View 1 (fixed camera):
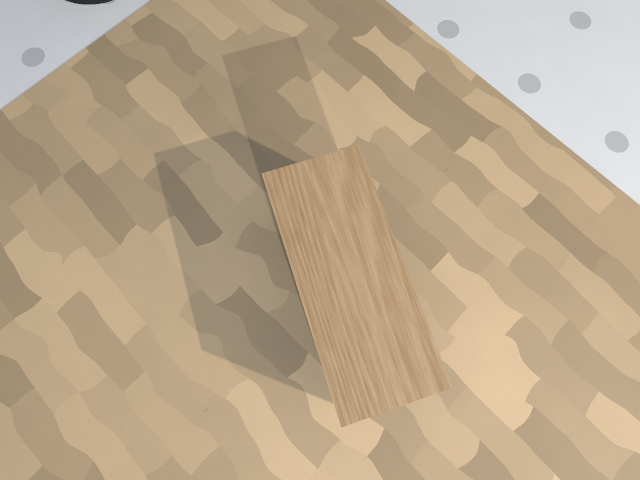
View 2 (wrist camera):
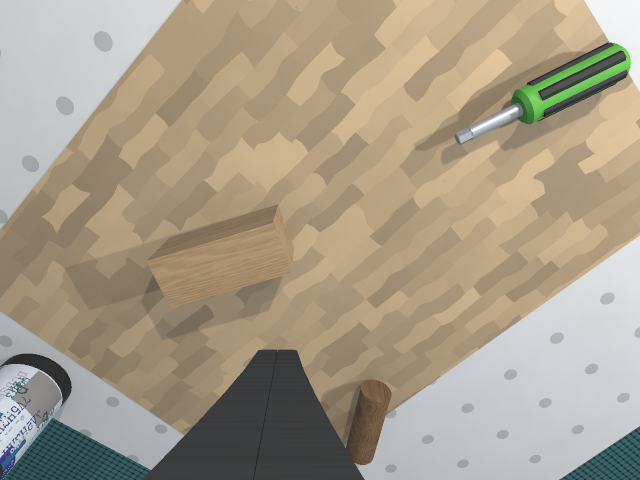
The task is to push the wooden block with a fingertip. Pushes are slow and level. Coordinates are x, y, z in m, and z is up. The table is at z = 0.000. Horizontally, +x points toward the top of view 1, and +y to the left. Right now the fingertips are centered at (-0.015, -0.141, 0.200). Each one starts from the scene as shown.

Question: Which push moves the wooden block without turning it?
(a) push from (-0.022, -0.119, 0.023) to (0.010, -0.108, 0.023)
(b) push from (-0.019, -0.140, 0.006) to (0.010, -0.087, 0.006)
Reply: (a)

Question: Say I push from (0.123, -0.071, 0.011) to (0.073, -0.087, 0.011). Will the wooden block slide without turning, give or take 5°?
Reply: Yes

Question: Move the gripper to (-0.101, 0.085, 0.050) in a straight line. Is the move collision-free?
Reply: Yes

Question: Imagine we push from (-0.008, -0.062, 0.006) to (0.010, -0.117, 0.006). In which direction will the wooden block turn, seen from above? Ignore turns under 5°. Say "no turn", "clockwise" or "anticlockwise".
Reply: anticlockwise

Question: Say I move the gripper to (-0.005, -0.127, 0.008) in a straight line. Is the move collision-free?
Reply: No

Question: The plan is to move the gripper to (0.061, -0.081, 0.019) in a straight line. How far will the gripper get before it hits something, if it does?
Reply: About 0.174 m

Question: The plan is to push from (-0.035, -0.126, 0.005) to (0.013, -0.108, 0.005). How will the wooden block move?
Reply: It slides along with almost no turn.

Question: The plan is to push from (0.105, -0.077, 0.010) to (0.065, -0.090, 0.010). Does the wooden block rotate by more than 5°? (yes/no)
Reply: no
